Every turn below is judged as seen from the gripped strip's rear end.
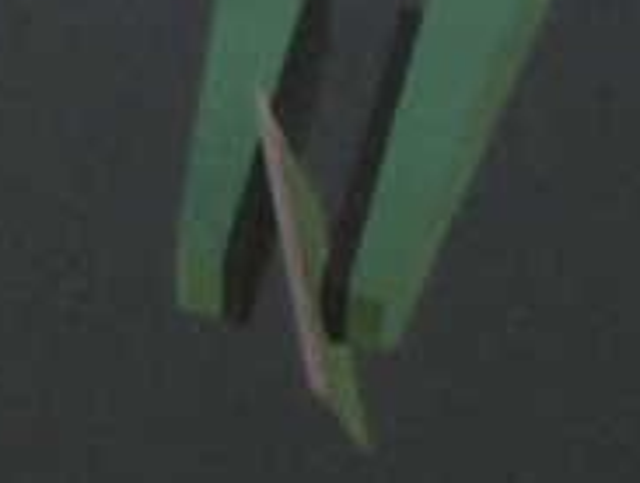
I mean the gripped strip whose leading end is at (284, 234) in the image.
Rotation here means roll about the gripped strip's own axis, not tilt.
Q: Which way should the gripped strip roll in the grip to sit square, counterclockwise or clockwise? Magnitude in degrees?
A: counterclockwise, 24°
